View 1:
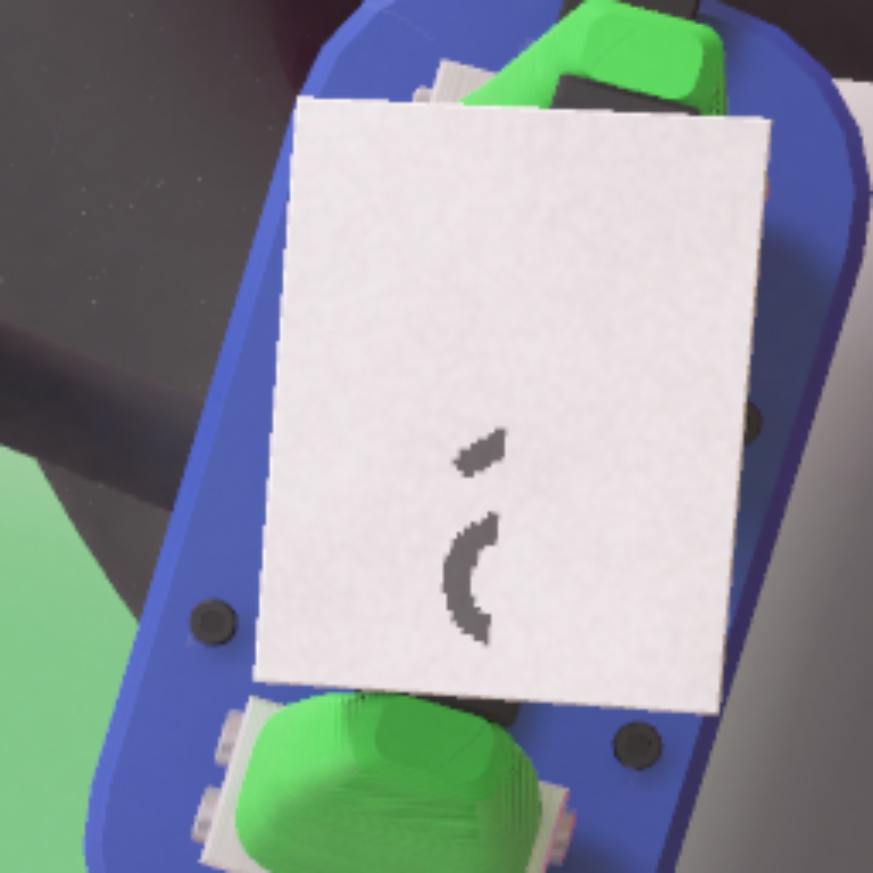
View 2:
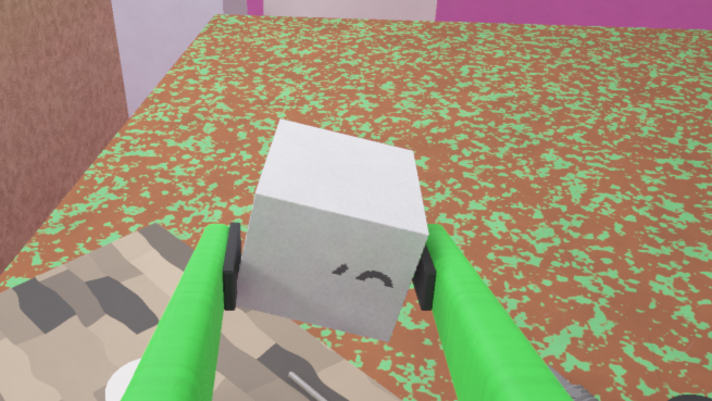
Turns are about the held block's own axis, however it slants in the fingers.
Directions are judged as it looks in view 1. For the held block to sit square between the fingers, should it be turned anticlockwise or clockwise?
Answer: clockwise
